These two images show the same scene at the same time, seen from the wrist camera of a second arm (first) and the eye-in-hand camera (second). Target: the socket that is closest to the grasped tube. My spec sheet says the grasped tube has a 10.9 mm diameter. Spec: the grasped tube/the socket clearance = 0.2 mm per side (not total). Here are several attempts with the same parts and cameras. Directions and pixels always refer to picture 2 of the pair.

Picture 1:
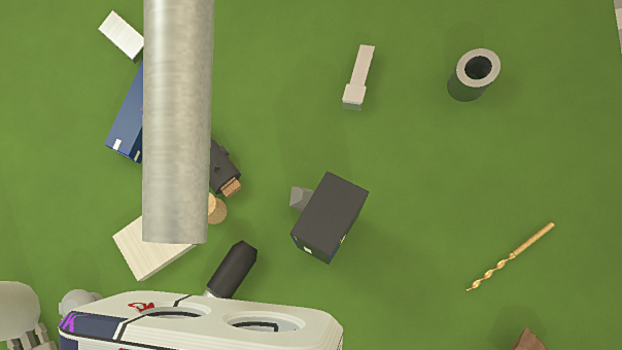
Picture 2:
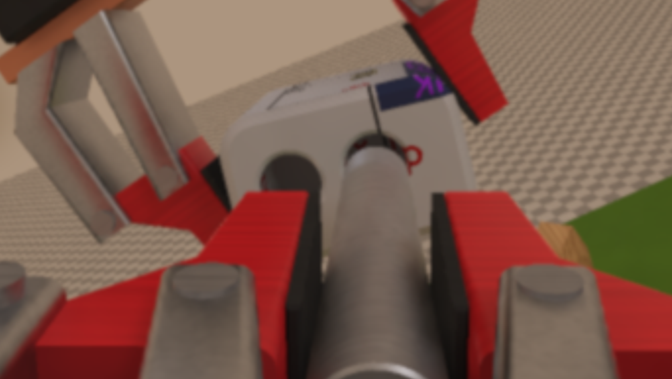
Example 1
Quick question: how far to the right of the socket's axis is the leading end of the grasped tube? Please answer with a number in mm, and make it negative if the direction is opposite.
0.0

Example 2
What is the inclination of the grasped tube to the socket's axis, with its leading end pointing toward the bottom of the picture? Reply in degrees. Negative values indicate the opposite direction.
0

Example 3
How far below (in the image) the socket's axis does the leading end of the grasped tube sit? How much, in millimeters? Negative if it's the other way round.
0.0

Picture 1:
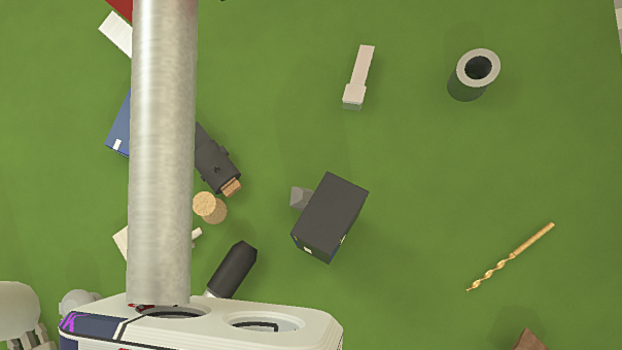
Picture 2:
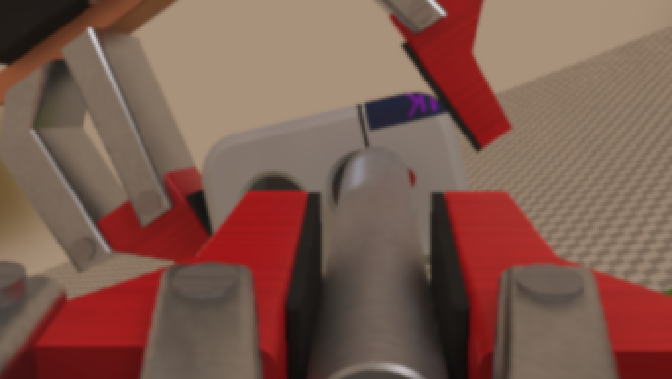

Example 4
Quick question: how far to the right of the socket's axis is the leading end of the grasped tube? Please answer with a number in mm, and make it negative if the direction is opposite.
1.9

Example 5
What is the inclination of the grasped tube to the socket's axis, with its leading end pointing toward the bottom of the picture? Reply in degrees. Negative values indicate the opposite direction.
-6

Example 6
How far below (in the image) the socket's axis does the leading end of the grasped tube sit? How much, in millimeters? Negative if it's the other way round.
-1.8
